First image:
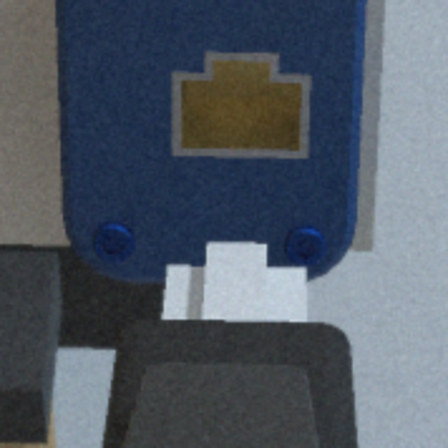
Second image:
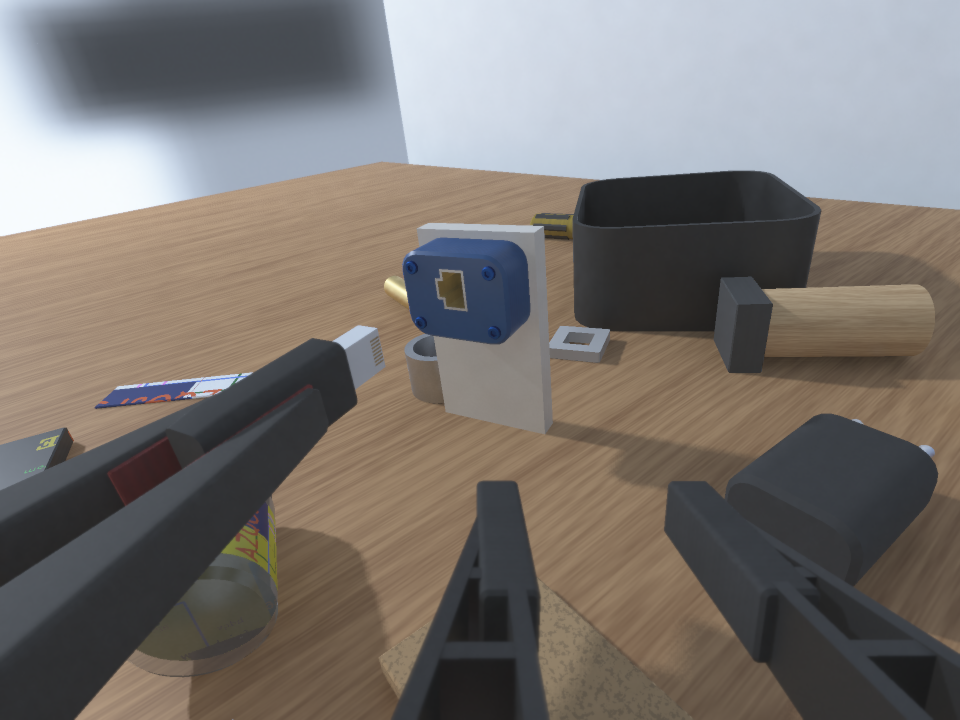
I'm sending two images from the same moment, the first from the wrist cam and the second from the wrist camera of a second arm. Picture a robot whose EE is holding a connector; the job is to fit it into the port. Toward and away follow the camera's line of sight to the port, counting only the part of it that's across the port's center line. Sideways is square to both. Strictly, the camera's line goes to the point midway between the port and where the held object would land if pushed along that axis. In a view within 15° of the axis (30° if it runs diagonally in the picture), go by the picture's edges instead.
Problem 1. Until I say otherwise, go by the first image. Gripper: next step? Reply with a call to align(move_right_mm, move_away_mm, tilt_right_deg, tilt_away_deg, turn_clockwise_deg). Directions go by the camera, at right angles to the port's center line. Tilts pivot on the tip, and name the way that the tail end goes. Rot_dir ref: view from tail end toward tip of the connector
align(-0.2, -0.2, 0, 0, 0)
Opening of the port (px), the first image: (241, 115)
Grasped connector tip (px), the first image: (236, 301)
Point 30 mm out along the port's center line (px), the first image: (236, 235)
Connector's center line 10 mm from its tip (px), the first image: (234, 355)
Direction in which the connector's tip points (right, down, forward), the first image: [0.00, -0.51, 0.86]
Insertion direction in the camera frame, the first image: [0.00, -0.51, 0.86]
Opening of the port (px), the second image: (453, 290)
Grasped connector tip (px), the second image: (372, 345)
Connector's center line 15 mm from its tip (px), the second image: (334, 371)
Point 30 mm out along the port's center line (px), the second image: (400, 327)
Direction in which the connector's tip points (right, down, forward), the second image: [0.48, -0.46, 0.75]
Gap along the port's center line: 43 mm
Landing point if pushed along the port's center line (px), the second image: (454, 289)
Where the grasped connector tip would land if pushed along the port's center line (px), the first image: (242, 118)
